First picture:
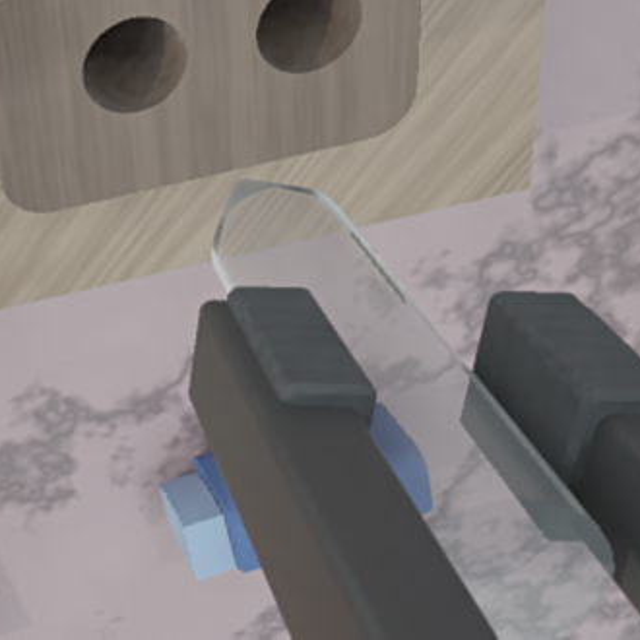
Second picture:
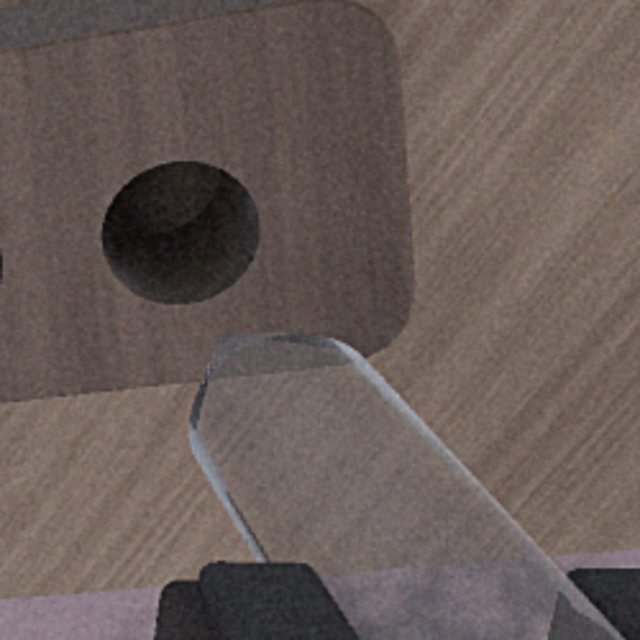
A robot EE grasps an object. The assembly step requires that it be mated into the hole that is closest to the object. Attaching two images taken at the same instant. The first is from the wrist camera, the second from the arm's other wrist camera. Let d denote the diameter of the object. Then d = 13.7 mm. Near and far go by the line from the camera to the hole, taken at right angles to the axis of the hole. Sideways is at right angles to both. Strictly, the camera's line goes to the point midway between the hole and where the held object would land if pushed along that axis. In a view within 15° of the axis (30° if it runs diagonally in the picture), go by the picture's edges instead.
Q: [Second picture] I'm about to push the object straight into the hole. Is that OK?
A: Not yet. Tilt the object's back end 5.7° left and 7.5° closer to the camera, pivoting on its tip. Then slide it straight in.
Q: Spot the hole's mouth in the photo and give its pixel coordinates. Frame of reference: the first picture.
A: (134, 65)
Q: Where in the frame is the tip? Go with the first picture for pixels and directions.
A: (244, 192)
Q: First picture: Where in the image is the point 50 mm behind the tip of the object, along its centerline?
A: (445, 493)
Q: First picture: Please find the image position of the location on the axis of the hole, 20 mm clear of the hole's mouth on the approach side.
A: (192, 132)
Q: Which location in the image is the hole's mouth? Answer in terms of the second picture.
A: (180, 233)
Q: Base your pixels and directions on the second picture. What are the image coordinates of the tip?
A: (234, 352)
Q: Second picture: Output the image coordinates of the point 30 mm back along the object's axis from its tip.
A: (379, 544)
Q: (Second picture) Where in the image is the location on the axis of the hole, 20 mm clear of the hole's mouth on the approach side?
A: (208, 295)
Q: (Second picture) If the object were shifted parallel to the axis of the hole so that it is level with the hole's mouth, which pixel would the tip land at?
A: (179, 234)
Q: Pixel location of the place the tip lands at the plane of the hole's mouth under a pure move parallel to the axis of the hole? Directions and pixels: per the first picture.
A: (134, 65)
